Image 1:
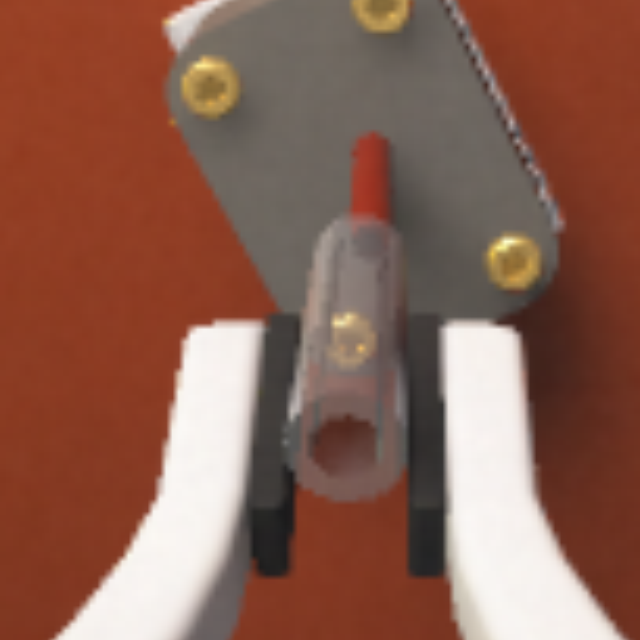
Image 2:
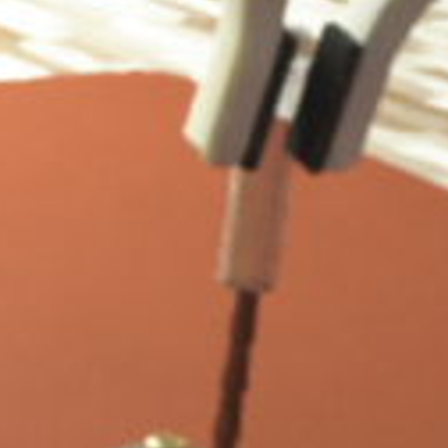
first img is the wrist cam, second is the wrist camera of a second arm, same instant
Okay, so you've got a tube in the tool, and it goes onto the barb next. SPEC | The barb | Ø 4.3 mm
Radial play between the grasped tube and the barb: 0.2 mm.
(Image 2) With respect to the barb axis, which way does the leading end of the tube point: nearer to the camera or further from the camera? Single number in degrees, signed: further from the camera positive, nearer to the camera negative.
0
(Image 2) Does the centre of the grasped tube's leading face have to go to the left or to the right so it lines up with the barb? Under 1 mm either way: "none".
none
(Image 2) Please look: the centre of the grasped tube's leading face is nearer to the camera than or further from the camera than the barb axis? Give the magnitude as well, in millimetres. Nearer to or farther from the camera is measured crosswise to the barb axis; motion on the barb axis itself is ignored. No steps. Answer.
Nearer, 1 mm
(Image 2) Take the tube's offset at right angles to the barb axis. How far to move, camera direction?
1 mm away from the camera.
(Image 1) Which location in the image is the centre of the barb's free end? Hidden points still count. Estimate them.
(371, 242)
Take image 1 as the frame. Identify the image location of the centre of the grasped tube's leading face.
(360, 257)
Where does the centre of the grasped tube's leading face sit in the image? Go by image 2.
(247, 285)
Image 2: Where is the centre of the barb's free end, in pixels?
(247, 290)
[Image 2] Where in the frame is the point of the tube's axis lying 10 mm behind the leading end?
(257, 213)
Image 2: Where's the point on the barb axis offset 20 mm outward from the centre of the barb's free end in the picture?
(269, 146)
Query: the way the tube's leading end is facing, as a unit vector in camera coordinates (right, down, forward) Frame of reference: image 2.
[-0.14, 0.97, 0.19]
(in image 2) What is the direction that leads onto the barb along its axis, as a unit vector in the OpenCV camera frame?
[-0.16, 0.97, 0.18]
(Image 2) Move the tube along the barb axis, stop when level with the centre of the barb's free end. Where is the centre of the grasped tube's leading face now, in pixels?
(246, 292)
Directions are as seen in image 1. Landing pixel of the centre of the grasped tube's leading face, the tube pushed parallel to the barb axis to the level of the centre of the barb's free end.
(360, 253)
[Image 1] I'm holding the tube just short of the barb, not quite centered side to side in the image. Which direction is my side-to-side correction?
Rightward.
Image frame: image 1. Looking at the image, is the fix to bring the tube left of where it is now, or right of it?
The fix is to bring it right.
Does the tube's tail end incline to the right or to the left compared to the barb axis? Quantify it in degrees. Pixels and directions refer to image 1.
Left, 1°
